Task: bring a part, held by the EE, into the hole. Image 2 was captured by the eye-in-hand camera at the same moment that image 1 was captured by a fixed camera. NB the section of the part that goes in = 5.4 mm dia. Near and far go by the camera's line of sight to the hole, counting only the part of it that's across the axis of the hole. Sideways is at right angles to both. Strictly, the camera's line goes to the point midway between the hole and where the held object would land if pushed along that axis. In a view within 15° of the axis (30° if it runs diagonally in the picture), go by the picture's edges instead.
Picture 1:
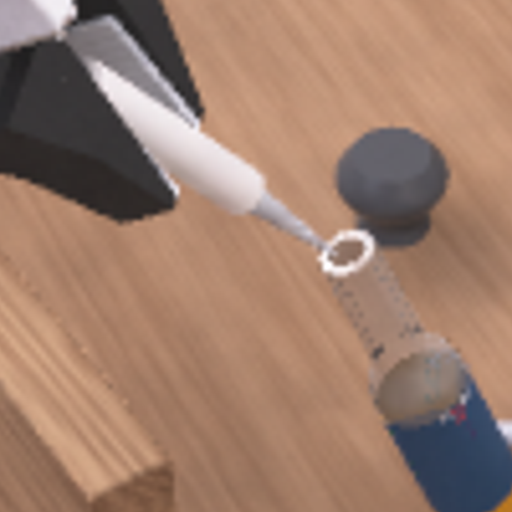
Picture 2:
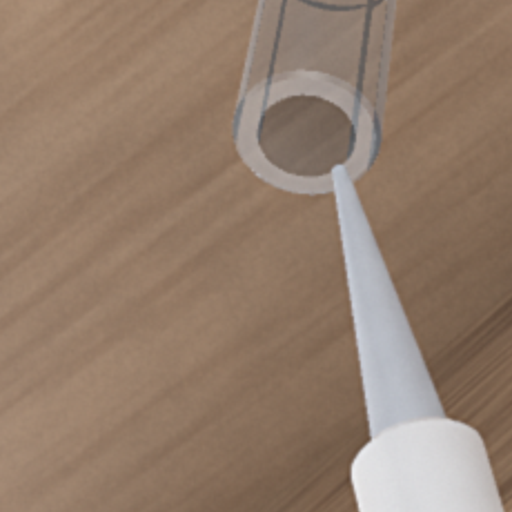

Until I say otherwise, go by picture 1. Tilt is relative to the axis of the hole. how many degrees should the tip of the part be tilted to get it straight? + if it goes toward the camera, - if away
+6.1°
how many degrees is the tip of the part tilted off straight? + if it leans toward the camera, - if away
-6.1°
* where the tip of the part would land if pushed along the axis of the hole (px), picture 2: [342, 148]
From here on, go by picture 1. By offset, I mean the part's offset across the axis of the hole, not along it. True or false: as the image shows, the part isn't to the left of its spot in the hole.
False
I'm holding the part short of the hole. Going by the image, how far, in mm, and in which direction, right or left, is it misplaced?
2.3 mm, left
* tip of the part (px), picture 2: [339, 169]
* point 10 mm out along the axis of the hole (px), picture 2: [293, 215]
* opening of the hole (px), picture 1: [347, 252]
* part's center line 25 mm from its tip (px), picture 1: [248, 196]
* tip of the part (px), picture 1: [333, 253]
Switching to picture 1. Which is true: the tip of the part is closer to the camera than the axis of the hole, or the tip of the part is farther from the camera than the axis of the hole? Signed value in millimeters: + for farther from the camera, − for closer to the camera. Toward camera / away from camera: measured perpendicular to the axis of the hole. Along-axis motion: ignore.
-1.7
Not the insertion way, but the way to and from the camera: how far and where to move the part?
1.7 mm farther from the camera
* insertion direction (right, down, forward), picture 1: [0.35, 0.73, 0.59]
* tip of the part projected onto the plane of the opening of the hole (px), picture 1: [339, 263]
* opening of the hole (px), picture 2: [306, 136]
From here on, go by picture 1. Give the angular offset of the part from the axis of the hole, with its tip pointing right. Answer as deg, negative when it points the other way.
19.0
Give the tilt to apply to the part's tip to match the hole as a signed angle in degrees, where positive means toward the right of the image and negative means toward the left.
-19.0°
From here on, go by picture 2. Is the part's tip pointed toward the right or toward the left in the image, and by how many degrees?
Toward the left, 17.0°
